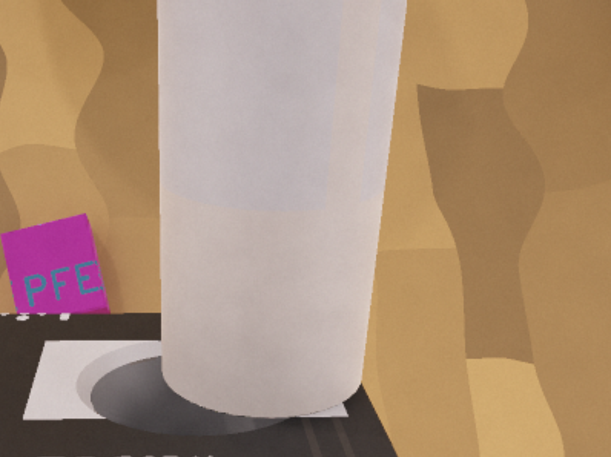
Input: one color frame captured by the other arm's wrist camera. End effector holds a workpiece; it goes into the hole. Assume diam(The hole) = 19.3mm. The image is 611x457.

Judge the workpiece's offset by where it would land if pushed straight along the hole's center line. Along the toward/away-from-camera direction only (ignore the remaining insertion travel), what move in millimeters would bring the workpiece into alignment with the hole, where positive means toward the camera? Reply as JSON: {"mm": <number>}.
{"mm": 1.0}
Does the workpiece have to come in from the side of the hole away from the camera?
Yes
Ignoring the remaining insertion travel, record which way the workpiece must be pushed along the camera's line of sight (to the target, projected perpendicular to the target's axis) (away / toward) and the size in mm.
Toward, 1.0 mm
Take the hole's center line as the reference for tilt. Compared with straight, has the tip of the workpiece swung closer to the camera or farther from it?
farther
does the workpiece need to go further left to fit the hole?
yes
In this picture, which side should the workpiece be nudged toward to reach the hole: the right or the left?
It should be nudged toward the left.
